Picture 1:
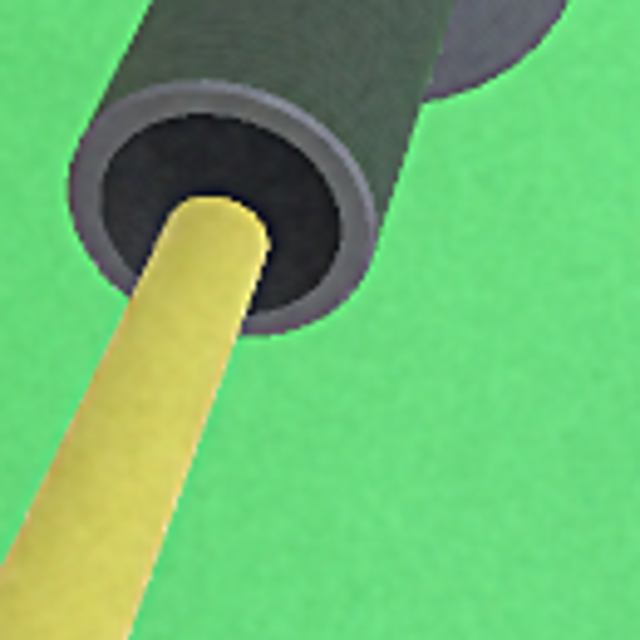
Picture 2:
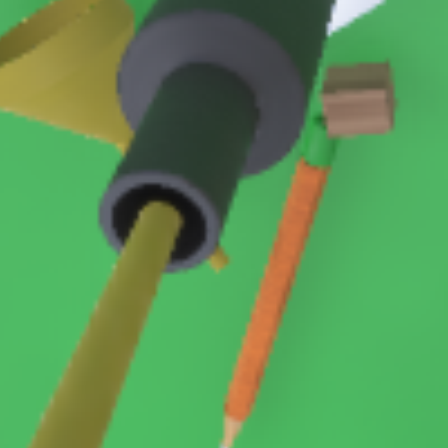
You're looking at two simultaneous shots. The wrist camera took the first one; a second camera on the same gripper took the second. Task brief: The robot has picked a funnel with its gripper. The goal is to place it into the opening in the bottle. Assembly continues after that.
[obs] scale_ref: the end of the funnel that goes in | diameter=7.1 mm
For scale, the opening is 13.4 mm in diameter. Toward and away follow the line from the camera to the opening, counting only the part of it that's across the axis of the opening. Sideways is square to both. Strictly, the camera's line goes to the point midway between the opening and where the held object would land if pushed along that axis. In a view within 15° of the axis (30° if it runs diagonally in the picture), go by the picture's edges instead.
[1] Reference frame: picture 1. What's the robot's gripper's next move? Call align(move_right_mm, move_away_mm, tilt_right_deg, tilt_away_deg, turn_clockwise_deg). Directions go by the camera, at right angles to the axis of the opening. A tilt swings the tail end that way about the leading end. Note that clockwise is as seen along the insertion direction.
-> align(-0.2, -1.2, 0, 0, 0)
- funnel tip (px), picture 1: (217,238)
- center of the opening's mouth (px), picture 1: (221,216)
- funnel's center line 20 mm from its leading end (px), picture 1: (127,452)
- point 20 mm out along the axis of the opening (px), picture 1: (133,428)
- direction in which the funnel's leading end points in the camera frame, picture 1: [-0.01, -0.57, 0.82]
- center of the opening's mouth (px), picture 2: (159,224)
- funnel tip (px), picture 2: (160,219)
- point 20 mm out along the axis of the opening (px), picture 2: (123,309)
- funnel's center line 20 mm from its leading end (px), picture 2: (125,304)
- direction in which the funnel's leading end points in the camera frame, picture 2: [-0.02, -0.57, 0.82]
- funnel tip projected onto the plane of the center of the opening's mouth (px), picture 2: (161,217)
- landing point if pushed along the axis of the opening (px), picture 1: (218,234)
